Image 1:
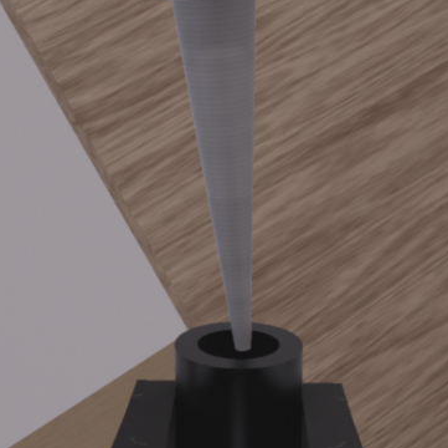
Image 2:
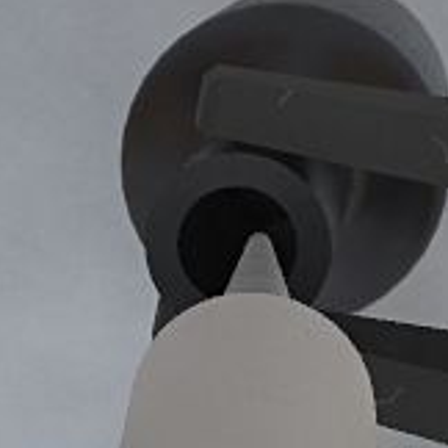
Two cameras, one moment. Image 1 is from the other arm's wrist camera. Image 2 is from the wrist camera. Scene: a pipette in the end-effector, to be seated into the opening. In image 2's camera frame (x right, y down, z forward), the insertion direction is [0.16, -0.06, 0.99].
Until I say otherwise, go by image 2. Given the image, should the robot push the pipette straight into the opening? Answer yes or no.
No. Swing the pipette's tail end 4° left and 5° toward the top of the picture, pivoting on its tip. Move the pipette 2 mm left. Then push it straight in.
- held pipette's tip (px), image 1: [243, 347]
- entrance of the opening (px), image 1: [238, 343]
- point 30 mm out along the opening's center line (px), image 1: [238, 107]
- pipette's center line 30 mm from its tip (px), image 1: [223, 113]
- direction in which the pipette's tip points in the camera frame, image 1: [0.09, 0.96, 0.28]
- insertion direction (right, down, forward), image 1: [0.01, 0.98, 0.20]
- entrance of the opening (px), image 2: [237, 245]
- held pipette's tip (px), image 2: [259, 244]
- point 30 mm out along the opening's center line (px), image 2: [201, 308]
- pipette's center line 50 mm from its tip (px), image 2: [250, 432]
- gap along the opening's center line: 0 mm
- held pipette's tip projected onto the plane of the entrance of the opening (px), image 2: [259, 243]
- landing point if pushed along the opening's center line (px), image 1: [243, 349]
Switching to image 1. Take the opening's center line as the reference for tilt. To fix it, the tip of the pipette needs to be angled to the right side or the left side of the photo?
It needs to be angled to the left side.
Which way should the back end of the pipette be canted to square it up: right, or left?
It should be canted right.
